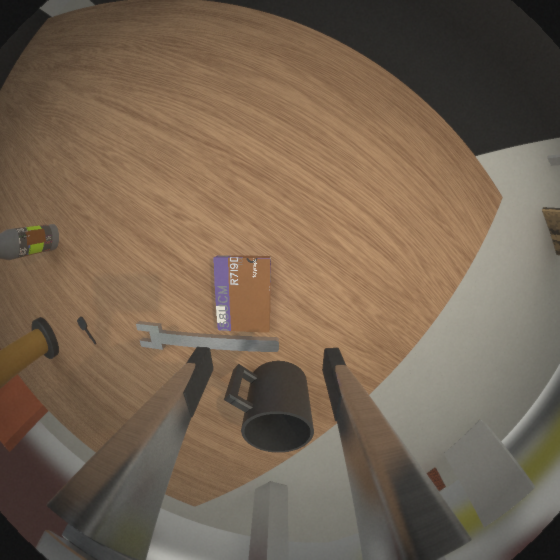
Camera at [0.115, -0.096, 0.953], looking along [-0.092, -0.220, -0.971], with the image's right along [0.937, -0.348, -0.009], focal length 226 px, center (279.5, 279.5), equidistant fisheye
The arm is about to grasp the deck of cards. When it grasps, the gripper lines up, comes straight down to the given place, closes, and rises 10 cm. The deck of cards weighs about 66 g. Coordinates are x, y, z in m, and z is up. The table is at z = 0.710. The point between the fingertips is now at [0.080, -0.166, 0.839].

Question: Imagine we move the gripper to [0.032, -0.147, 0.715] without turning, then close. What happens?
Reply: A finger hits the deck of cards on the way in.
